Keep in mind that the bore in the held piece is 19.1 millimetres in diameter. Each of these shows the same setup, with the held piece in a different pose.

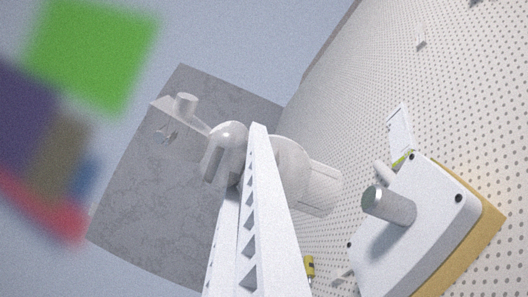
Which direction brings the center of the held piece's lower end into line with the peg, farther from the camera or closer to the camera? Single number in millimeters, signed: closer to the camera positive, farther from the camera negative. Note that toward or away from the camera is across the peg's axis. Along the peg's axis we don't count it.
-1.9
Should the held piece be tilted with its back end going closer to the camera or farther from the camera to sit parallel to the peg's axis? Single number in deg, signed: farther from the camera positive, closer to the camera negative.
-1
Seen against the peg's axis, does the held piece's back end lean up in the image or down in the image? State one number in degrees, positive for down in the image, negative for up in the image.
2
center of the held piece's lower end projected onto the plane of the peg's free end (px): (365, 209)
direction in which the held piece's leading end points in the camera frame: [0.92, 0.37, 0.11]

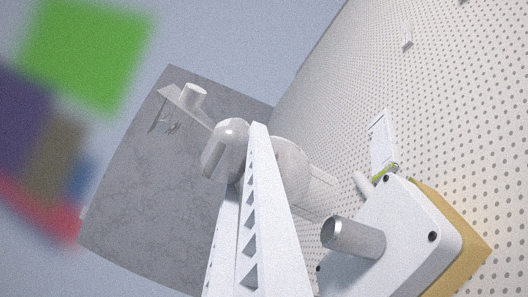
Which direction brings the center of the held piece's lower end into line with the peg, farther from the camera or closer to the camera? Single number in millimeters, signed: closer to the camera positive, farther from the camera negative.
9.7
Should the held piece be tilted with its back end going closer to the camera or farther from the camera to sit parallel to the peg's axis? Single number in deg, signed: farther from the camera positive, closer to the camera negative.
3
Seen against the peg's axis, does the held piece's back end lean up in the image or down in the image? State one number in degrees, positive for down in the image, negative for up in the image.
-5
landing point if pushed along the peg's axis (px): (329, 202)
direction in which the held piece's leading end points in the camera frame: [0.87, 0.47, 0.18]

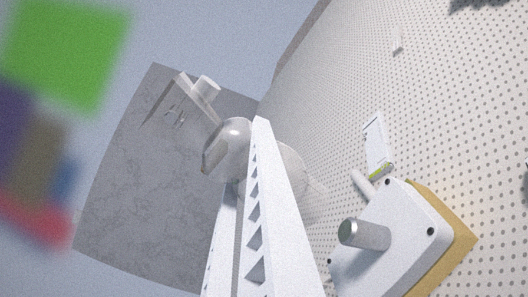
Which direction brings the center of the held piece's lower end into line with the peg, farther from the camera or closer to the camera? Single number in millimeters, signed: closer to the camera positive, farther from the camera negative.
1.9
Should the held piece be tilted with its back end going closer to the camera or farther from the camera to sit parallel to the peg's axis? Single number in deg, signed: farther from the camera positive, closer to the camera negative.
11
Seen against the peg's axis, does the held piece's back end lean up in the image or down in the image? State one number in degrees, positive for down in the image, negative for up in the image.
-14
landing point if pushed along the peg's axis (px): (346, 216)
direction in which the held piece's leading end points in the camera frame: [0.75, 0.57, 0.35]

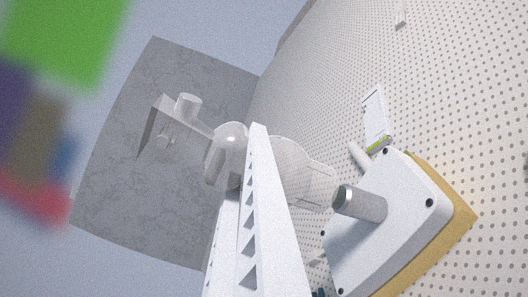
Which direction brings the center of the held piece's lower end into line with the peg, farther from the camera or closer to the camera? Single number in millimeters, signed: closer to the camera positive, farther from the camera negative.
1.9
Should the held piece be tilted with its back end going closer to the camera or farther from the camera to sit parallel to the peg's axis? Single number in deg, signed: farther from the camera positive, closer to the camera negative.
3
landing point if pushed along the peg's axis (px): (337, 194)
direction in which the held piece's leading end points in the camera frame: [0.88, 0.35, 0.31]

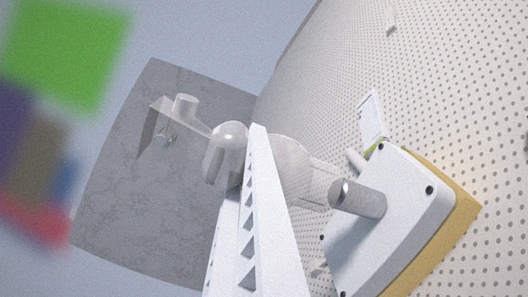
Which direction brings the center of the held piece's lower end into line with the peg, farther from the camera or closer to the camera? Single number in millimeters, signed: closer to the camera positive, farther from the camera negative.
0.0
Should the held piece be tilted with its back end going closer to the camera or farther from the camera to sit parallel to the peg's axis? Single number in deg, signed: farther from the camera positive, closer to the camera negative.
0
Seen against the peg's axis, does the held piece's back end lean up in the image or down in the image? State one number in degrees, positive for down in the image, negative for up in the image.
0
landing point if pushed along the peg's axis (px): (334, 191)
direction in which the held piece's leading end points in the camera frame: [0.91, 0.34, 0.23]

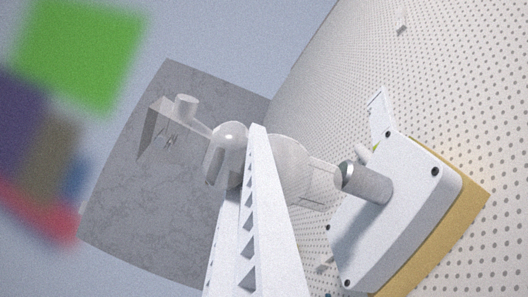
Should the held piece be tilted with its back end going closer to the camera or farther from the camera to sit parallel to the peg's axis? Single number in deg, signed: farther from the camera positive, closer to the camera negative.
4
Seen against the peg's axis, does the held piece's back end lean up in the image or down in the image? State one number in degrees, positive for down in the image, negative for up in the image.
2
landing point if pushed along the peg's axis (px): (333, 191)
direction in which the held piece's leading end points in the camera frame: [0.91, 0.33, 0.24]

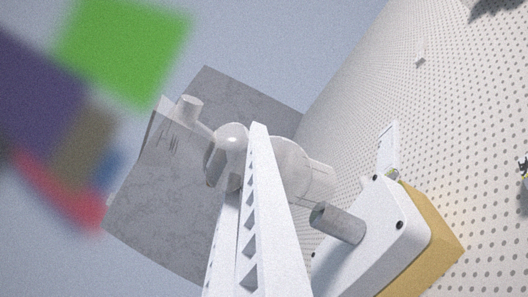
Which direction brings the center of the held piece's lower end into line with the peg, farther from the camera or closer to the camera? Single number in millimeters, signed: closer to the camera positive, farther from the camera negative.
-8.5
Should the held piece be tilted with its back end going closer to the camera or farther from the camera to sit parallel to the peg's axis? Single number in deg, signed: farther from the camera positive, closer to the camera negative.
20
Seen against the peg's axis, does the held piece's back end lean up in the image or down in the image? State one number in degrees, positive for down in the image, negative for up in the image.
8
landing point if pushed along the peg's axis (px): (330, 192)
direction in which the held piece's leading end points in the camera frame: [0.87, 0.32, 0.38]
